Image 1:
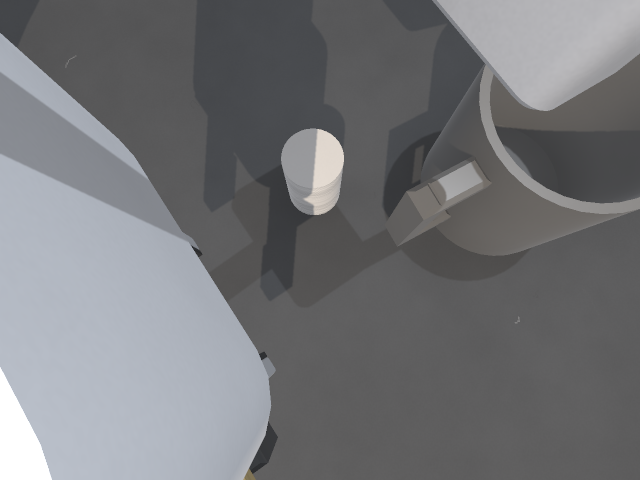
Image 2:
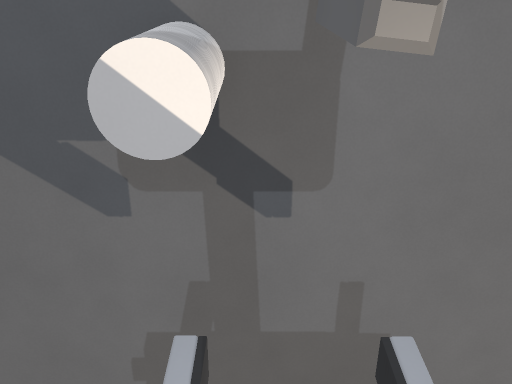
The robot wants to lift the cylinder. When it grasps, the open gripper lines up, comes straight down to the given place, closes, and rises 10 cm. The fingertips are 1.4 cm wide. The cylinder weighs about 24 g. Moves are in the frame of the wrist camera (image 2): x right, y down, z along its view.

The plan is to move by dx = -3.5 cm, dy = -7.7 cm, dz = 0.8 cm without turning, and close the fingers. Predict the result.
It's held firmly, and lifts cleanly.
